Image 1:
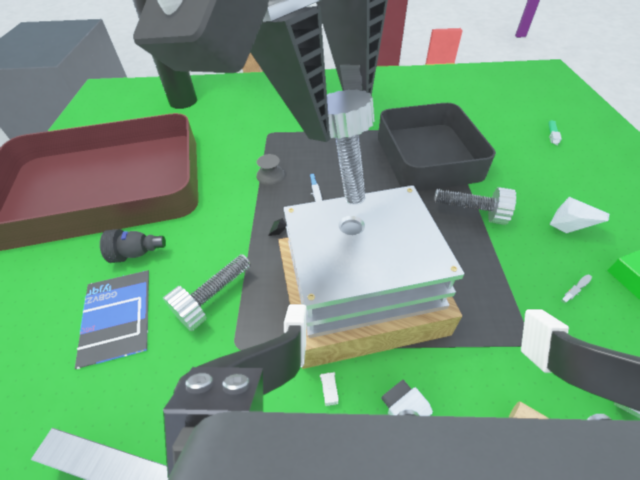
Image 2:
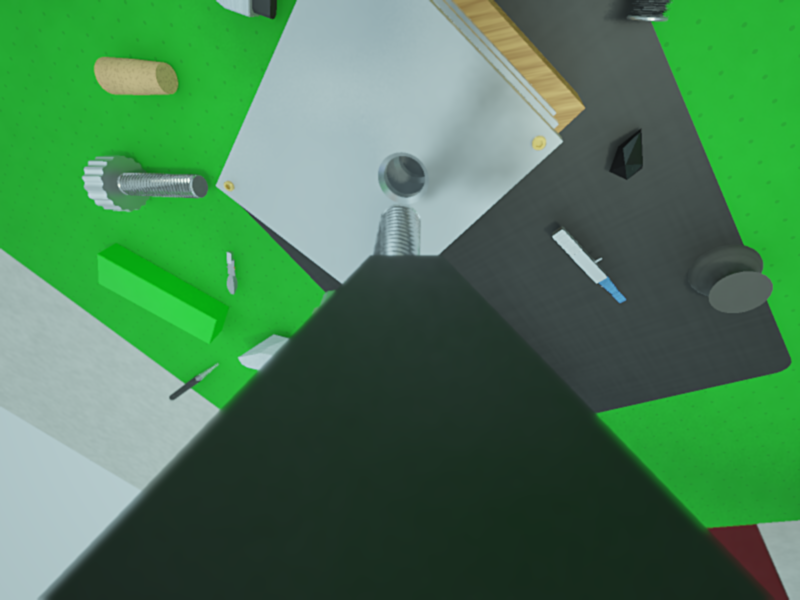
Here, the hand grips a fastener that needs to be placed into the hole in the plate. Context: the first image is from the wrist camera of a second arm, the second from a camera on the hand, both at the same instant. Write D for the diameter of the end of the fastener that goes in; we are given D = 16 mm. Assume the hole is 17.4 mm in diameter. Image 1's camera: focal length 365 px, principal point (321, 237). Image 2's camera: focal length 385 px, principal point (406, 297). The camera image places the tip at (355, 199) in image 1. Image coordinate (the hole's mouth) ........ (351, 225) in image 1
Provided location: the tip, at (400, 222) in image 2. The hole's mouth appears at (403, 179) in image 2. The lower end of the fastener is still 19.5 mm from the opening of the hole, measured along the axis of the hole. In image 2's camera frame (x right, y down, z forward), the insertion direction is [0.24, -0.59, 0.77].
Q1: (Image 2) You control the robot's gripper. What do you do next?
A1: Tilt the fastener's rear end 12° left, pivoting on its tip. Move the fastener 4 mm left and 9 mm up in the image. Then guide it straight in.

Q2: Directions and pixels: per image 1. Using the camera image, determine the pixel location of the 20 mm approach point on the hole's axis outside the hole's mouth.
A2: (352, 207)

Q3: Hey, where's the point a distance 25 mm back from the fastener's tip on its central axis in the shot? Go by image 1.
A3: (351, 171)

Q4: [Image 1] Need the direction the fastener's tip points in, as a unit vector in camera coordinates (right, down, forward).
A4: [0.17, 0.74, 0.65]

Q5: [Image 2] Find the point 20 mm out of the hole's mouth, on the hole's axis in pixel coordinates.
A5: (389, 198)

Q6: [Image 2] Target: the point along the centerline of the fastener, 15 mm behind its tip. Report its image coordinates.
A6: (398, 242)

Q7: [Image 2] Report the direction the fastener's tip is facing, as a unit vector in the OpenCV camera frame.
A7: [0.04, -0.62, 0.78]

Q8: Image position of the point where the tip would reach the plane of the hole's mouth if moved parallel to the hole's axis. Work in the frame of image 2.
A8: (412, 201)

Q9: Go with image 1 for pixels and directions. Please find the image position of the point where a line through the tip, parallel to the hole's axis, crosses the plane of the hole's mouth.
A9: (354, 216)

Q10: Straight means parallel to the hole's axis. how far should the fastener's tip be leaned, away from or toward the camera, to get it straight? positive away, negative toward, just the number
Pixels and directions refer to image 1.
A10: +7°
